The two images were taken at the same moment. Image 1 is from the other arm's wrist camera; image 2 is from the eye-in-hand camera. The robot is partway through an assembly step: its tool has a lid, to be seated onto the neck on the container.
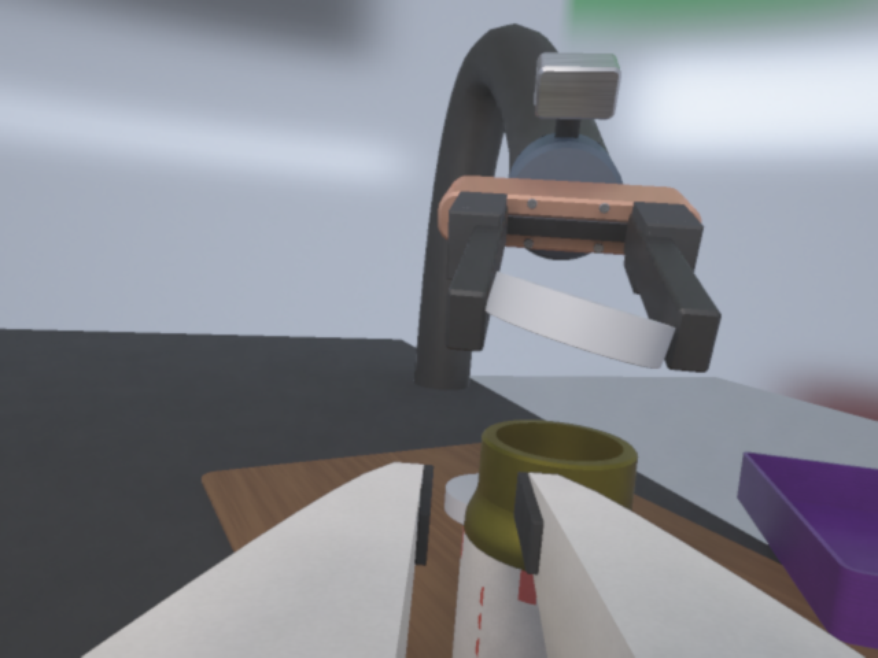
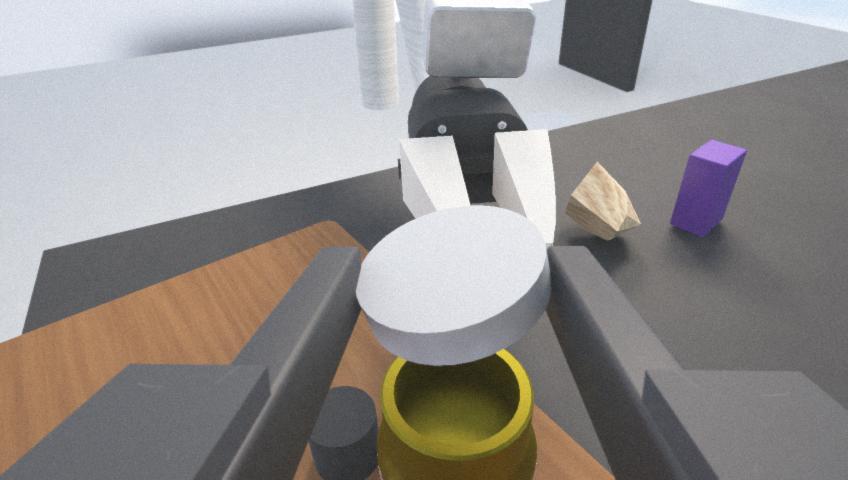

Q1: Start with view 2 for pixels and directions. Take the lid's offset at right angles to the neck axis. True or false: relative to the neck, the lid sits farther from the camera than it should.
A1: True
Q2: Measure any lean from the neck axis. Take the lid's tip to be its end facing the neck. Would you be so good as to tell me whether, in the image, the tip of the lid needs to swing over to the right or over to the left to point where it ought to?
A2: It needs to swing 13° over to the left.
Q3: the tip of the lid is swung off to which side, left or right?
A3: right
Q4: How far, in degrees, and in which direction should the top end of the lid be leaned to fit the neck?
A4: 13° to the right
